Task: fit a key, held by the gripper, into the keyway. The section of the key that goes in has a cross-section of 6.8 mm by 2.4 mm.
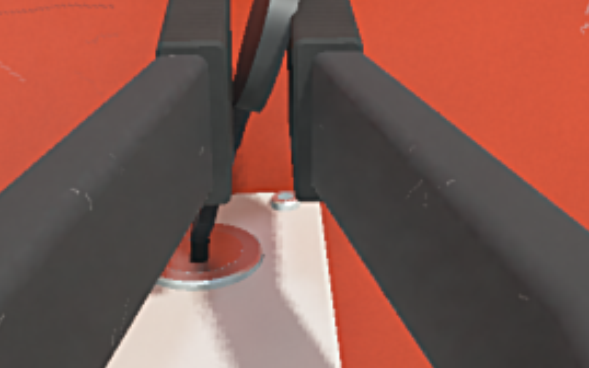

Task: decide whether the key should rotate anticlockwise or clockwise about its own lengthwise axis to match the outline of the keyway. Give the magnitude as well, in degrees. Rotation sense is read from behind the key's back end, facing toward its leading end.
0°
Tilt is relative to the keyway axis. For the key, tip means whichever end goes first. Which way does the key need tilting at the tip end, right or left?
Right
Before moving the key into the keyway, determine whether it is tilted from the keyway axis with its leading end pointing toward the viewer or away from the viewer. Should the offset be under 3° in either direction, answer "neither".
Away
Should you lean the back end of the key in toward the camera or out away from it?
away
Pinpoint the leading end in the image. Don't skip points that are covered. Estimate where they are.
(197, 239)
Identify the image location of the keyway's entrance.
(199, 250)
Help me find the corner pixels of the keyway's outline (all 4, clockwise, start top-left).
(191, 239), (210, 238), (208, 262), (188, 263)
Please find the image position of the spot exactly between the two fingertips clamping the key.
(259, 55)
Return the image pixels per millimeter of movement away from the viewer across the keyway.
3.3
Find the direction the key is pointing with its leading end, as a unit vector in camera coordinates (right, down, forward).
[-0.28, 0.88, 0.38]
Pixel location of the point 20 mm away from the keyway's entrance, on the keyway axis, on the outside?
(188, 126)
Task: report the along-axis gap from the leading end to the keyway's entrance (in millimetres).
2 mm
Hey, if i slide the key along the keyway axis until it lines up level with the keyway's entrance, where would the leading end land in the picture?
(198, 250)
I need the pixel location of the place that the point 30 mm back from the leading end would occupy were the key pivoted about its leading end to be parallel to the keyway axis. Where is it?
(181, 45)
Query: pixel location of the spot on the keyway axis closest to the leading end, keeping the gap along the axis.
(198, 239)
